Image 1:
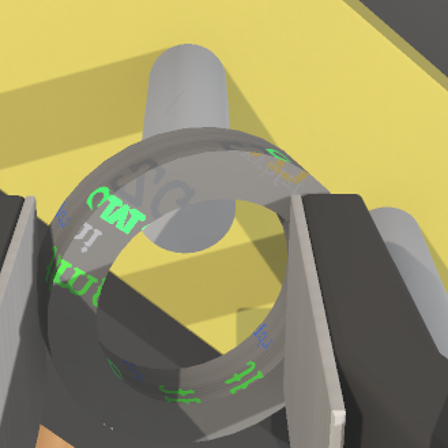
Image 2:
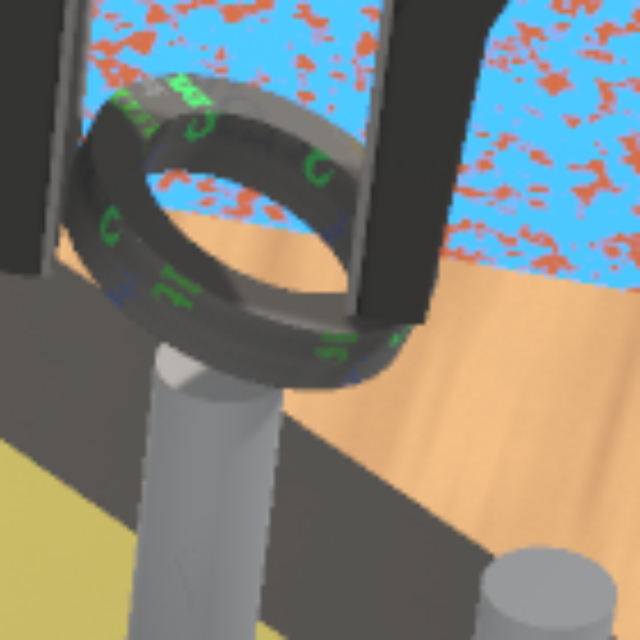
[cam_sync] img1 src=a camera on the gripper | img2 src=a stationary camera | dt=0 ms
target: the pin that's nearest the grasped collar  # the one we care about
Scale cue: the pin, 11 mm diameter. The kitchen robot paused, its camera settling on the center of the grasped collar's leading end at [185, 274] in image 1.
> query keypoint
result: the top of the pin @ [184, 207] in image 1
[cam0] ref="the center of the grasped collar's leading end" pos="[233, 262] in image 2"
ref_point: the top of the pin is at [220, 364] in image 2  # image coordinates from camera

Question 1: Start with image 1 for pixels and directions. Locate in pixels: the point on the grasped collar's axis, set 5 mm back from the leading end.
[202, 297]
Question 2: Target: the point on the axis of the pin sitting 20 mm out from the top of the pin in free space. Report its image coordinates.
[182, 295]
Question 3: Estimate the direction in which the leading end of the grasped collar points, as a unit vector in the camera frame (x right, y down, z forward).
[-0.26, -0.43, 0.86]
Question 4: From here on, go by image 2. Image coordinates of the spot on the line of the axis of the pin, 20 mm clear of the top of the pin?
[243, 162]
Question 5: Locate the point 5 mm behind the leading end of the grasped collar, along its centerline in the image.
[258, 216]
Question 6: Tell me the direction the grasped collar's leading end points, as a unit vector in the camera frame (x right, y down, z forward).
[-0.37, 0.65, 0.66]
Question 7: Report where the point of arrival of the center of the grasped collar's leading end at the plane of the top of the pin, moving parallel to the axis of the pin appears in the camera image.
[220, 379]
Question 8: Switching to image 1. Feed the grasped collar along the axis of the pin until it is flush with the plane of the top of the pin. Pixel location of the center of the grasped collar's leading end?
[186, 225]
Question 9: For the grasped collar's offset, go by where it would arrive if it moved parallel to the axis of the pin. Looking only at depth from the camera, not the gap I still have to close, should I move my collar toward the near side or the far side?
Toward the near side.
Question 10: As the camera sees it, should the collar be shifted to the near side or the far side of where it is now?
the near side
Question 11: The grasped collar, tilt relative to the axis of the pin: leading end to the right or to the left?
left
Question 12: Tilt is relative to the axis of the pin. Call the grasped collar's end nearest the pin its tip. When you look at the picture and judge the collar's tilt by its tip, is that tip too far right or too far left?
The tip is too far left.
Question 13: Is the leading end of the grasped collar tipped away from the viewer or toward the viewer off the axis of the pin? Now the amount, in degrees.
0°
